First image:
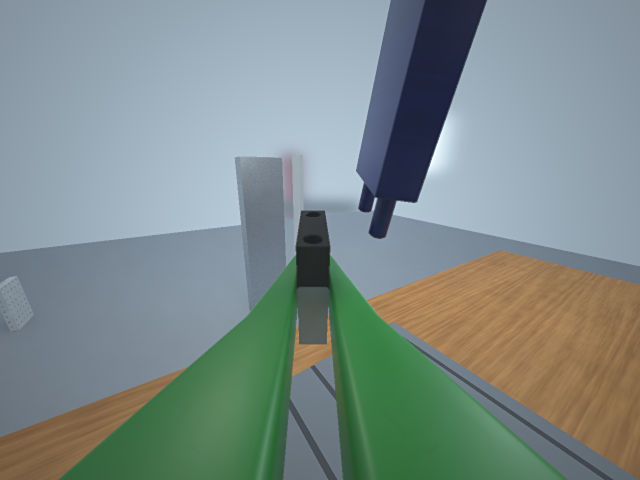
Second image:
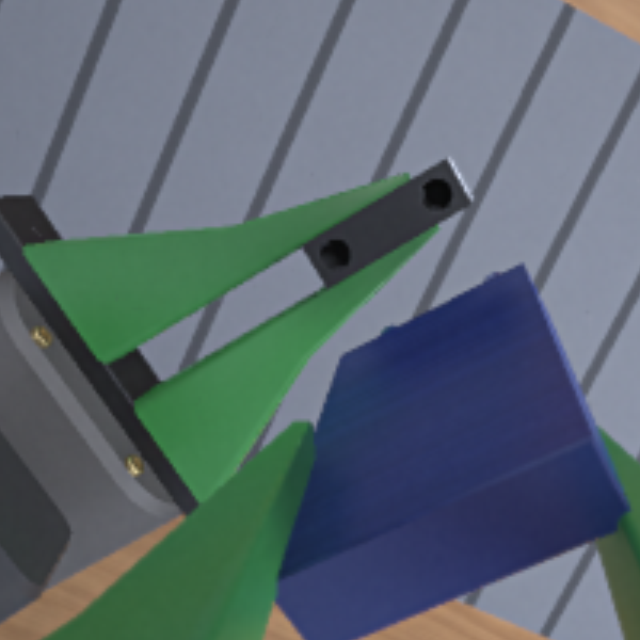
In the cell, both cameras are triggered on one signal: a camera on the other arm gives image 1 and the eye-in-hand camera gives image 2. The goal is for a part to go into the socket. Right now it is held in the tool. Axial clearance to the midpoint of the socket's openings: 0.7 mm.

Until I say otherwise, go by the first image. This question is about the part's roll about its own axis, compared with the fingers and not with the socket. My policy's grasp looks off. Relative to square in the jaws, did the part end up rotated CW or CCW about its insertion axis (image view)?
CCW
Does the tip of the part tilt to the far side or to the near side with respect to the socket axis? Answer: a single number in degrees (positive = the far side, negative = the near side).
1
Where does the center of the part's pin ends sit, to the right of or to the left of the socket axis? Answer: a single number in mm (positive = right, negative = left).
20.1
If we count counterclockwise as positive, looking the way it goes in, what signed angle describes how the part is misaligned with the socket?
-2°
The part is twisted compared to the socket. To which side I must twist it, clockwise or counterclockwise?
Counterclockwise
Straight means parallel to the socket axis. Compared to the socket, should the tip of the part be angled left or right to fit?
Right.
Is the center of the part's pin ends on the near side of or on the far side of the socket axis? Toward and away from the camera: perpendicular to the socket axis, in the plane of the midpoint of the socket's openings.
far side
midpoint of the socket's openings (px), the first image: [313, 225]
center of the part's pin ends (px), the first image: [369, 221]
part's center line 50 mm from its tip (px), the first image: [415, 44]
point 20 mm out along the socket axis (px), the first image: [313, 166]
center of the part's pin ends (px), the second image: [443, 311]
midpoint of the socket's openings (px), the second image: [384, 225]
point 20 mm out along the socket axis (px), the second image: [371, 235]
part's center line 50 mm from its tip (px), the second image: [444, 427]
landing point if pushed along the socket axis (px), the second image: [443, 310]
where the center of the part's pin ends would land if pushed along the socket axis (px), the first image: [369, 223]
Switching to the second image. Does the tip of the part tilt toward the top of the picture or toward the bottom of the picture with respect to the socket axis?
up
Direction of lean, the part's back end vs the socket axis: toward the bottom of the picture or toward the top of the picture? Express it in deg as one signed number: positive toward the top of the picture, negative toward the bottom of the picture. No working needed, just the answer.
-7
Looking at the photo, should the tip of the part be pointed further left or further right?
It should be pointed further right.
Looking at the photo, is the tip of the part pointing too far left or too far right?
It's pointing too far left.
